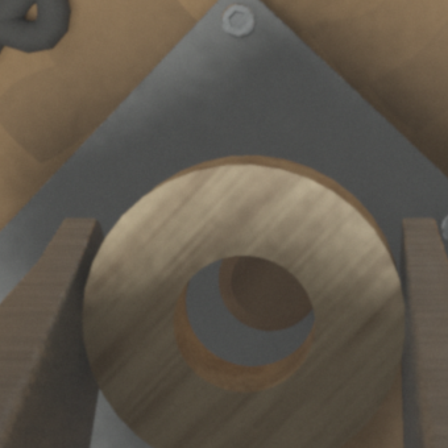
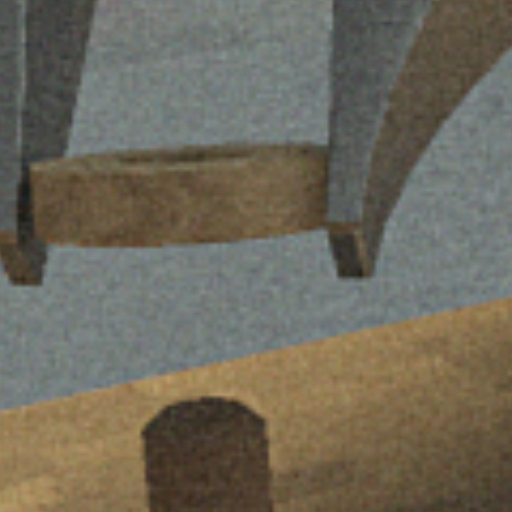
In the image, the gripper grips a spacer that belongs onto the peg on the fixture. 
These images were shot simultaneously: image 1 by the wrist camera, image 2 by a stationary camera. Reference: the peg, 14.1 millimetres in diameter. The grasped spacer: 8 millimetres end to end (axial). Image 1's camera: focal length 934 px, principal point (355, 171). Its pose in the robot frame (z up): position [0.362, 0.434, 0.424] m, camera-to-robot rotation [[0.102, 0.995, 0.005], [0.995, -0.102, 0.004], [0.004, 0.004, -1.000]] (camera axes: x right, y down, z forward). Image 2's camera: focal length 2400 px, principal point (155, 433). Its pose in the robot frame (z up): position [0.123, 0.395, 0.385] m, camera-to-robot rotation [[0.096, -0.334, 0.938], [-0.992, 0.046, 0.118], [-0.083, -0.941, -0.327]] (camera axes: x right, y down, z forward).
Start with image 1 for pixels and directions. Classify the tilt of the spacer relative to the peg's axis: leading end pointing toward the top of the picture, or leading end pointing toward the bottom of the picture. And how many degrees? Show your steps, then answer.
Leading end at (251, 303)
10 mm back along its center line: (241, 331)
If it were straight, that would be at (241, 317)
The difference has a component of 14.1 px toward the bottom of the picture
At about 9.89 px/mm, that's 14.1 / 9.89 = 1.4 mm
Its rear end leans asin(1.4 / 10) = 8° that way, so its leading end points toward the top of the picture
So: 8° up
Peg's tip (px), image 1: (268, 281)
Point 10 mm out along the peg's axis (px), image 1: (261, 291)
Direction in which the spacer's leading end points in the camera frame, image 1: [-0.01, -0.15, 0.99]
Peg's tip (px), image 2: (202, 411)
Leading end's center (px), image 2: (187, 228)
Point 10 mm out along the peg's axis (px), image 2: (195, 326)
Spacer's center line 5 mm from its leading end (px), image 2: (184, 182)
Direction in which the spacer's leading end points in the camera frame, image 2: [0.06, 0.98, 0.19]
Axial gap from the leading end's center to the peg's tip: 21.3 mm
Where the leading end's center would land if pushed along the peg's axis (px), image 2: (202, 412)
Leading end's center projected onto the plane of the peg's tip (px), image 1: (268, 280)

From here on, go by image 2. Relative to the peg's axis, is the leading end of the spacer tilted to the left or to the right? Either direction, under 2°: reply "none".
none

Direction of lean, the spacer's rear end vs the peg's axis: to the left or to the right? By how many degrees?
1° right
